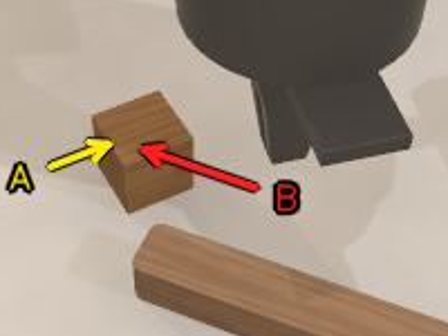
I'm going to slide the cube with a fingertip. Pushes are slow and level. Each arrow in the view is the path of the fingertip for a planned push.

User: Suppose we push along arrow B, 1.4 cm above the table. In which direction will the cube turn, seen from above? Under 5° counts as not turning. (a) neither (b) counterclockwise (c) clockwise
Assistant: b
